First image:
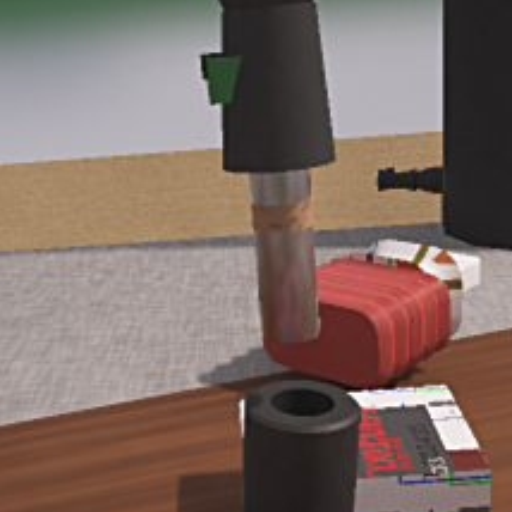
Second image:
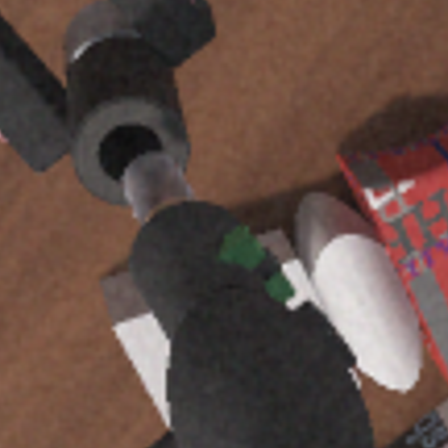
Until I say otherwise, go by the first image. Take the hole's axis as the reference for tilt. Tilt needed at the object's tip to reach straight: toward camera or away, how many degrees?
Away, 4°
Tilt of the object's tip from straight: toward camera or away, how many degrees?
Toward, 4°
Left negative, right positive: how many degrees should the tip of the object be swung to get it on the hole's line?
-6°
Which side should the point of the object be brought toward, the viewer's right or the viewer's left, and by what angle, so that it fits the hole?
The viewer's left, 6°
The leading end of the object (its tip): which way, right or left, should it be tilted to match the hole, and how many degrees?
Left, 6°
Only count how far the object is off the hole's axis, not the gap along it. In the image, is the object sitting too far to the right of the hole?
No
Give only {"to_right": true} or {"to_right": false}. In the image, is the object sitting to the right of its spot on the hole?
{"to_right": false}
